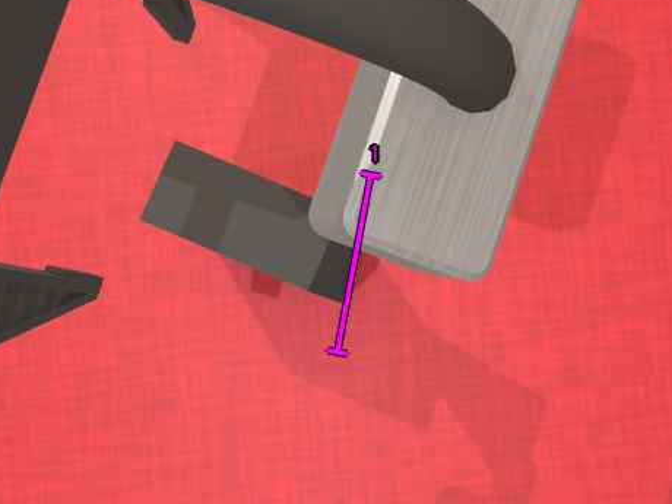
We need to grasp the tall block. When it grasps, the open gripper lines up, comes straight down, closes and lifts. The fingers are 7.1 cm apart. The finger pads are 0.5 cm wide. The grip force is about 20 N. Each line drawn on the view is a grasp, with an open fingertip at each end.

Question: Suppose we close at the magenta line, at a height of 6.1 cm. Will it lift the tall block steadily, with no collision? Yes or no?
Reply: No
